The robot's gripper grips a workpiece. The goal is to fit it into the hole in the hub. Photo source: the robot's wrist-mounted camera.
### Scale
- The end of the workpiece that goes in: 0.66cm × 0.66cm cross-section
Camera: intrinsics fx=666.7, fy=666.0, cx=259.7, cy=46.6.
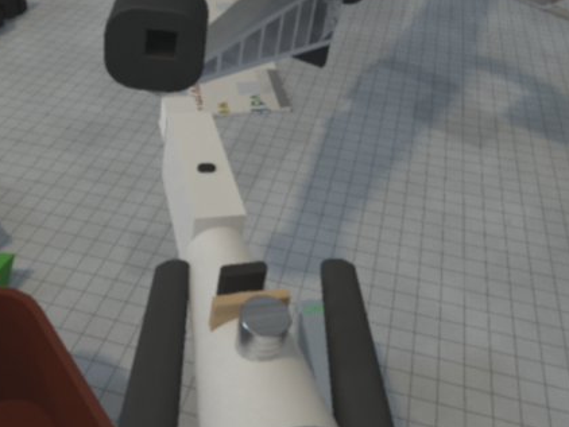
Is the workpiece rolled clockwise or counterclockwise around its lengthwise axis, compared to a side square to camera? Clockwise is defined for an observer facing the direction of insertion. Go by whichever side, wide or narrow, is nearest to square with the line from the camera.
clockwise
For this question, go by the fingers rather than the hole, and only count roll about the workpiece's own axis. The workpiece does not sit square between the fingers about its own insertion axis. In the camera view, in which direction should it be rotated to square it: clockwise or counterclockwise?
Counterclockwise
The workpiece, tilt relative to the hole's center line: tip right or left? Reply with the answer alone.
left
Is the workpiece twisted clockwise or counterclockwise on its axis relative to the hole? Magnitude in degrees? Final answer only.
clockwise, 1.0°
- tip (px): (175,106)
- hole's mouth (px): (161,44)
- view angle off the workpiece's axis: 35.6°
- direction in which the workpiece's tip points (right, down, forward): [-0.26, -0.49, 0.83]
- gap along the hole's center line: 26.0 mm
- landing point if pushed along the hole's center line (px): (185,45)
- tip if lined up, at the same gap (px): (147,105)
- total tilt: 14.0°
